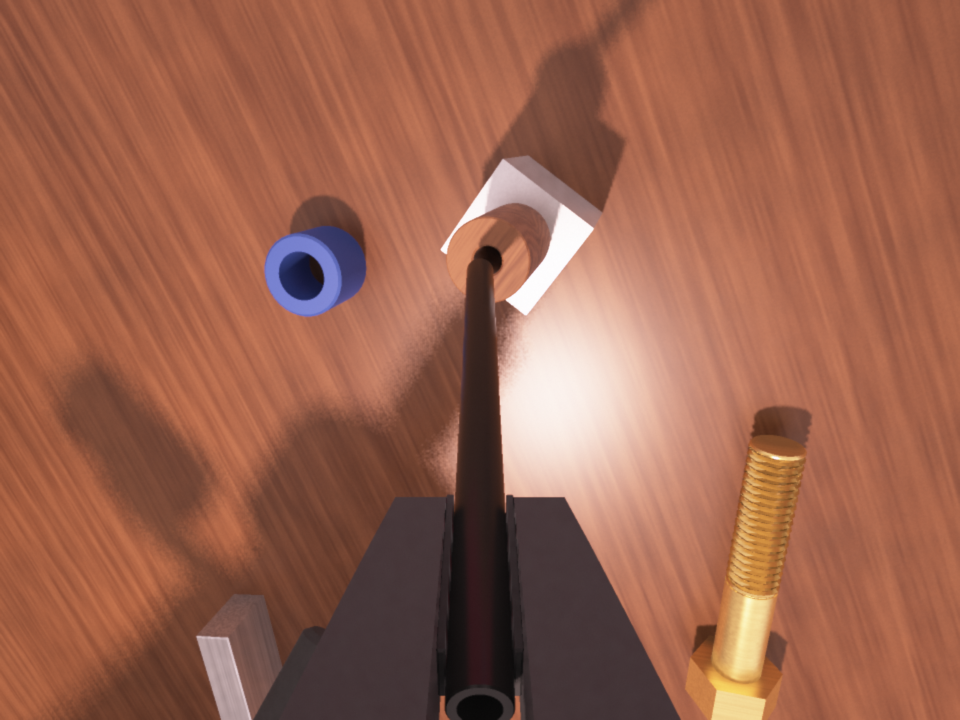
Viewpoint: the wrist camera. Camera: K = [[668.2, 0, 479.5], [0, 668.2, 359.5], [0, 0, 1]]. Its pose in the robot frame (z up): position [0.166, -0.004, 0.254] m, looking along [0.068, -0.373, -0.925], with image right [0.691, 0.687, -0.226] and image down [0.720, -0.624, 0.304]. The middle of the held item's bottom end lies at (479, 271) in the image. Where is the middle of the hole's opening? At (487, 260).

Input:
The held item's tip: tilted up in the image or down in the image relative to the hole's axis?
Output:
Up

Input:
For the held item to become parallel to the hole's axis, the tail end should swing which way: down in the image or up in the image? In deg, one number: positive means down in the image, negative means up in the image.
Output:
-9

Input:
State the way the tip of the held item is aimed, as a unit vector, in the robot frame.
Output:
[-0.27, -0.04, -0.96]

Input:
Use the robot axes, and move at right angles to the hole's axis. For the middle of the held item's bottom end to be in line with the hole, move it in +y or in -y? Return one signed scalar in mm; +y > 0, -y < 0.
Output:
0.9

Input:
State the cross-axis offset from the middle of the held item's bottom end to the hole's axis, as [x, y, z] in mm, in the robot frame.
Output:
[-0.8, 0.9, 0.0]

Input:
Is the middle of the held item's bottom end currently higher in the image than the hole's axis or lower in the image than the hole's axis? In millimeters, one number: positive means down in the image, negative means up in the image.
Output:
1.2

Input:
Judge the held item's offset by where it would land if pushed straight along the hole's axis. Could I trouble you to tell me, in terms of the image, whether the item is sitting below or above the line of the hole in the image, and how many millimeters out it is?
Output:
Below, 1.2 mm
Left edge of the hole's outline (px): (472, 260)
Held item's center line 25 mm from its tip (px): (479, 311)
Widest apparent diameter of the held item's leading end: 27 px
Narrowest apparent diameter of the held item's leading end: 25 px
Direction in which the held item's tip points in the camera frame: [0.00, -0.46, 0.89]

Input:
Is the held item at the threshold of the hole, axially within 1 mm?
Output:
No
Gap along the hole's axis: 8.2 mm
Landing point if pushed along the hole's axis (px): (487, 265)
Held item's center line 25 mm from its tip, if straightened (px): (453, 292)
